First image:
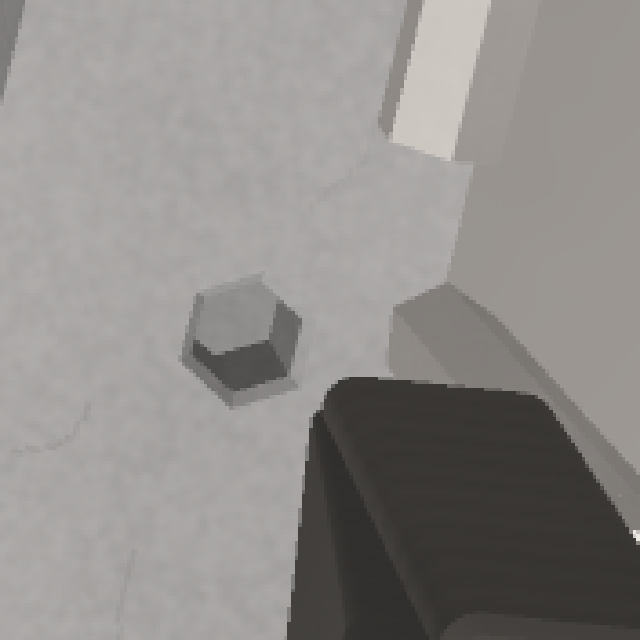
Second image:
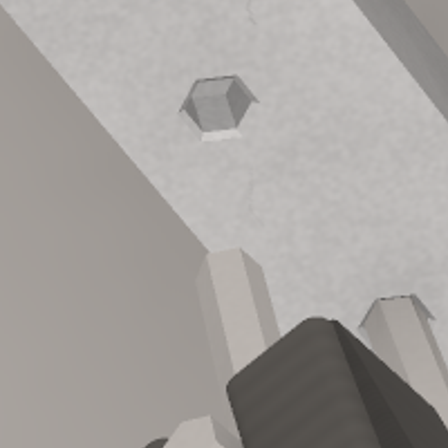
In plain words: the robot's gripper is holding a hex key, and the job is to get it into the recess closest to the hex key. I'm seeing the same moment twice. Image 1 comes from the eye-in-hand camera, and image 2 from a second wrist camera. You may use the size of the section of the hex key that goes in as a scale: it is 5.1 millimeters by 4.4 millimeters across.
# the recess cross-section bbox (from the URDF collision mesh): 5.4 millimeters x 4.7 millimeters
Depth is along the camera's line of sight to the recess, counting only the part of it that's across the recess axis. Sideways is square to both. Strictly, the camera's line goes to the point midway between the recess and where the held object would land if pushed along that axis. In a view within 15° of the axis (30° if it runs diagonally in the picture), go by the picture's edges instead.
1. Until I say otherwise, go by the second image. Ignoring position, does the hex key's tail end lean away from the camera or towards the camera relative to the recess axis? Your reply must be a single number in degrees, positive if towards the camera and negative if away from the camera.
-1
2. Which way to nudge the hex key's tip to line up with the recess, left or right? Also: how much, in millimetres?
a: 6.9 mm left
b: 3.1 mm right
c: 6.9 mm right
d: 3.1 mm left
b
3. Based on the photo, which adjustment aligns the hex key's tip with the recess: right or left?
Right
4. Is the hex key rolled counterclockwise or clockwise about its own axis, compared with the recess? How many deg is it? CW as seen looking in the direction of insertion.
7° counterclockwise
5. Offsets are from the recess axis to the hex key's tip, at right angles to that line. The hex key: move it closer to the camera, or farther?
Closer
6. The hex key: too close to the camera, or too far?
Too far
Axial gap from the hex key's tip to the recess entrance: 12.5 mm
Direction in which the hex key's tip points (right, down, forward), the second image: [0.04, -0.45, 0.89]
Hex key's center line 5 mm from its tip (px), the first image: [468, 373]
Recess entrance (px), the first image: [248, 340]
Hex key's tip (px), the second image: [227, 271]
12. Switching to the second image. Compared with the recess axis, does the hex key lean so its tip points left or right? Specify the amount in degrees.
2° right
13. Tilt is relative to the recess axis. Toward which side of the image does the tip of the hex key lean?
Right
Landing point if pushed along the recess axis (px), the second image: [202, 186]
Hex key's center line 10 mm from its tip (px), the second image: [247, 351]
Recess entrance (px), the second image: [219, 108]
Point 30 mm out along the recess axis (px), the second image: [289, 324]
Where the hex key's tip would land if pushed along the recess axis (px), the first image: [382, 256]
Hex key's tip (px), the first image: [439, 338]
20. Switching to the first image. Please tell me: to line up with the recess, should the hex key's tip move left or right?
Left
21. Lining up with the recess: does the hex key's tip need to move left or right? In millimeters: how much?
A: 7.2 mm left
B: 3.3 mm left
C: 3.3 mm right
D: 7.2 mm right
A
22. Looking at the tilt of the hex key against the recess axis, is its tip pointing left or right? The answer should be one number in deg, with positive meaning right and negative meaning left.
-2
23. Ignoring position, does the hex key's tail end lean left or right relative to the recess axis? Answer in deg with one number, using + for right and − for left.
2
